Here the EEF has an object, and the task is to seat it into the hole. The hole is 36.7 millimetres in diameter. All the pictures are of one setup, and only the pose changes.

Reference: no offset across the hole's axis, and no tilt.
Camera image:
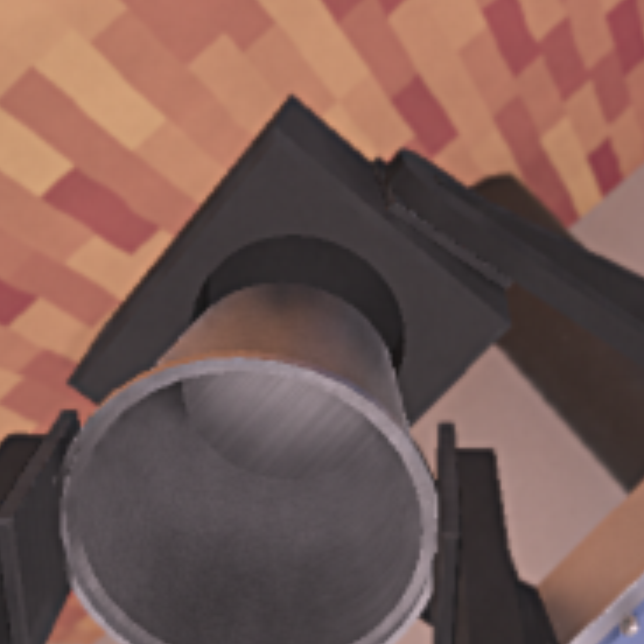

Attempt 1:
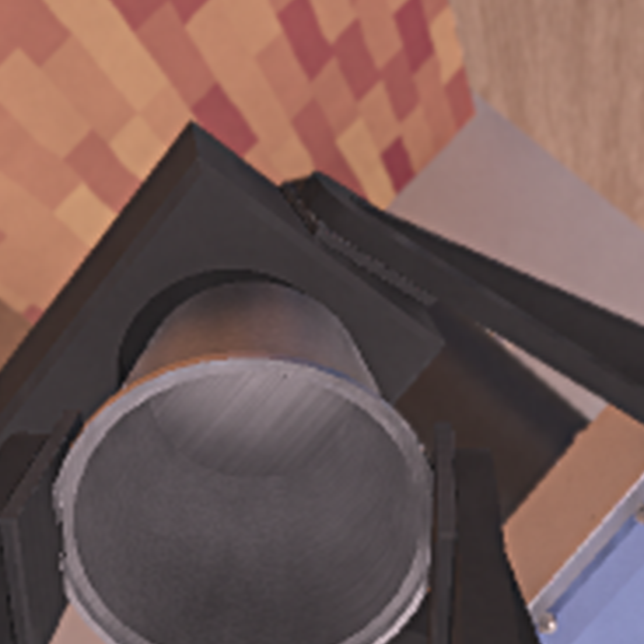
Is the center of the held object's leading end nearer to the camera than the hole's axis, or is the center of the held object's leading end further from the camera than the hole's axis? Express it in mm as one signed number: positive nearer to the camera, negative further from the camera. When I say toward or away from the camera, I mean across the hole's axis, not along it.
2.3

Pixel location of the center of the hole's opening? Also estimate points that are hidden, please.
(231, 375)
